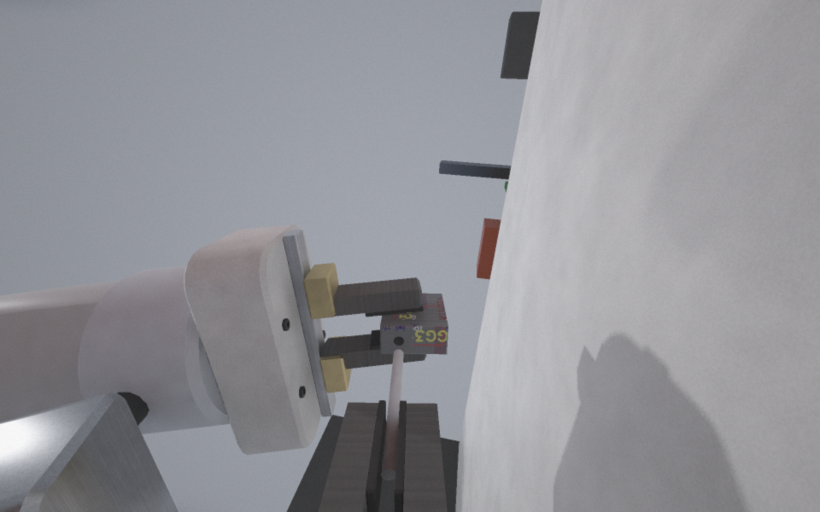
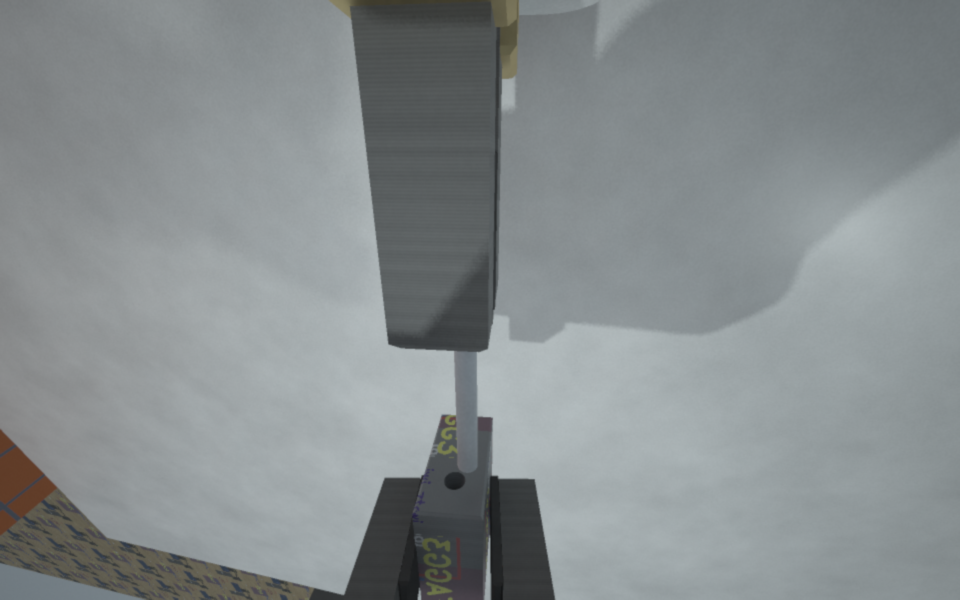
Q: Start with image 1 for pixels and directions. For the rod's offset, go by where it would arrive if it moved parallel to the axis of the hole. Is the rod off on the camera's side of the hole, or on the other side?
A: the other side
